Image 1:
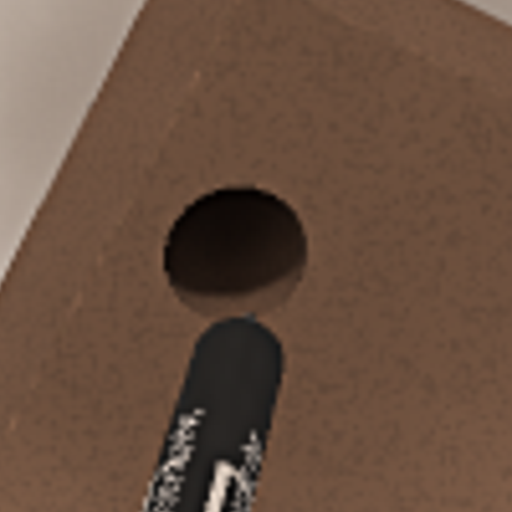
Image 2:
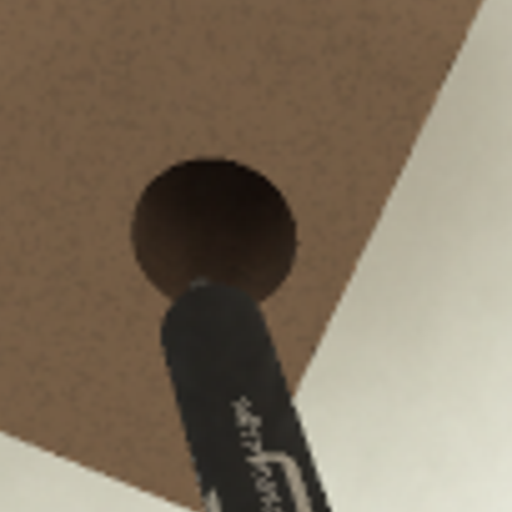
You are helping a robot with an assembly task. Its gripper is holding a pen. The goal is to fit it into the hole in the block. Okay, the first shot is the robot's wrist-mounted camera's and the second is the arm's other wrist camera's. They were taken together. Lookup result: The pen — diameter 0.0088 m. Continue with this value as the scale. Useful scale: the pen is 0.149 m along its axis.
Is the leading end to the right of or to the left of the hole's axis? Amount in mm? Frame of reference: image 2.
0 mm
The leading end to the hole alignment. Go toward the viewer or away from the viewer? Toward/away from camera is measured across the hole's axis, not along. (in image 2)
Away
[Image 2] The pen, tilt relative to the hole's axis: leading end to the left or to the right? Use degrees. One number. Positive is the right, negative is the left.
-12
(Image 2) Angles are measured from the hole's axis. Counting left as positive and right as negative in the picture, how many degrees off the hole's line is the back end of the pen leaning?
-12°
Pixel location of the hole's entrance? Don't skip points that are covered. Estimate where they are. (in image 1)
x=235, y=255
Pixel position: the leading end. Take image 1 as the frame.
x=250, y=317
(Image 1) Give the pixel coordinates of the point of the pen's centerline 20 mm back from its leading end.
x=229, y=395
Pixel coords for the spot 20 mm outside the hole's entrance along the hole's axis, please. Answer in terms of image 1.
x=258, y=328
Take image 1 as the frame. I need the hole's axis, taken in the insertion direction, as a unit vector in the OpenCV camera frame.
[-0.03, -0.48, 0.88]
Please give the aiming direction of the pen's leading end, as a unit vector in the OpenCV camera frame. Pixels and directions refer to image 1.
[0.19, -0.46, 0.87]
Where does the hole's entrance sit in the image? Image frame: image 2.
x=214, y=237
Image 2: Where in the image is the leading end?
x=197, y=280
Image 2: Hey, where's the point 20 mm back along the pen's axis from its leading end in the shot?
x=226, y=376
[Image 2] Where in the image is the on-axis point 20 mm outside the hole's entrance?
x=191, y=325
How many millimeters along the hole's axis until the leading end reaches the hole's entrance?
14 mm
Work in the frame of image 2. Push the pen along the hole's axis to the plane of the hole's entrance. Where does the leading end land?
x=212, y=222
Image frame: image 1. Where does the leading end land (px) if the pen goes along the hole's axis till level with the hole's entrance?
x=236, y=268
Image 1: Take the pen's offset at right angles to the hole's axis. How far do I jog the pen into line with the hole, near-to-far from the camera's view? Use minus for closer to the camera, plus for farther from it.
-1 mm
